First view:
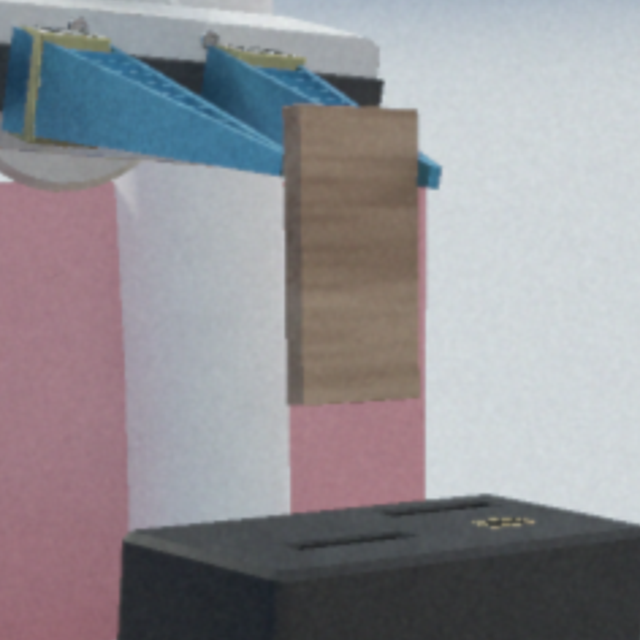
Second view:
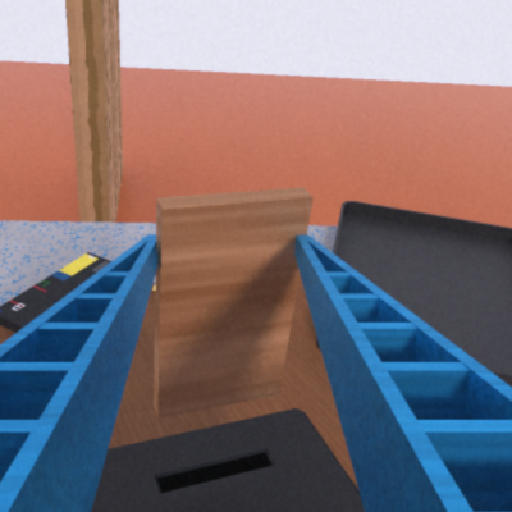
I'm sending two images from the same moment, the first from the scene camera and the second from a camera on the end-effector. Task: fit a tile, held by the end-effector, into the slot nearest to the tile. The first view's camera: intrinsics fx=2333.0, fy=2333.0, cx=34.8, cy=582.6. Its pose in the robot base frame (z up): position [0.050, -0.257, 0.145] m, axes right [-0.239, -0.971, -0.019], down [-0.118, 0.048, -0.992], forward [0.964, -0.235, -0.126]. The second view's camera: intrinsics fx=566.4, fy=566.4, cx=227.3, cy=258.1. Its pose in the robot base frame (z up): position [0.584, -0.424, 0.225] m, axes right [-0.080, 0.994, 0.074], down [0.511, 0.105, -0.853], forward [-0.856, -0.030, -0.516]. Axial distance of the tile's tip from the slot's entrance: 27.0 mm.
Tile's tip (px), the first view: (354, 401)
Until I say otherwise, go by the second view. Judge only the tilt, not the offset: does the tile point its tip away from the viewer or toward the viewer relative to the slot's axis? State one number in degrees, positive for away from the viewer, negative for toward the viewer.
6
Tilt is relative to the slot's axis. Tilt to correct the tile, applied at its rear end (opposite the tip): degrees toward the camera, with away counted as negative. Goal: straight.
-6°
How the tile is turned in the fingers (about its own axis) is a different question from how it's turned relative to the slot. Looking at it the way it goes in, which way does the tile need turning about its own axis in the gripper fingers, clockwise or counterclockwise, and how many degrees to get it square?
19° clockwise
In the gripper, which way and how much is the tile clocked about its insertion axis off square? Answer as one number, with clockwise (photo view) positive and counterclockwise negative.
-19°
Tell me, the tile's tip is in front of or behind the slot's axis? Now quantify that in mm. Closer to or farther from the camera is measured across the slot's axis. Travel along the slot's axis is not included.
In front, 2.9 mm
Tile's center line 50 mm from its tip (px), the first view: (351, 142)
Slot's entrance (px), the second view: (216, 469)
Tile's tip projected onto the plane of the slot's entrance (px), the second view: (214, 478)
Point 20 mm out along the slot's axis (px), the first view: (356, 439)
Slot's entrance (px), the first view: (349, 540)
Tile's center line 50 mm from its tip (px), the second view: (234, 226)
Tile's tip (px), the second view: (217, 400)
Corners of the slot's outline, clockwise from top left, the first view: (280, 544), (396, 531), (415, 535), (299, 549)
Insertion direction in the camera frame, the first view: [-0.04, 0.98, 0.20]
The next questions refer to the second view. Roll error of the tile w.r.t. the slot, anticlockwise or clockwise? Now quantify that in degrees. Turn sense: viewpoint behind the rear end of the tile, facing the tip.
Clockwise, 1°
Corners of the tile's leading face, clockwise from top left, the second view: (153, 404), (271, 382), (278, 395), (157, 419)
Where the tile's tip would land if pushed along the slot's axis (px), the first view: (344, 537)
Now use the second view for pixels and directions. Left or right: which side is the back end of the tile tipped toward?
Right
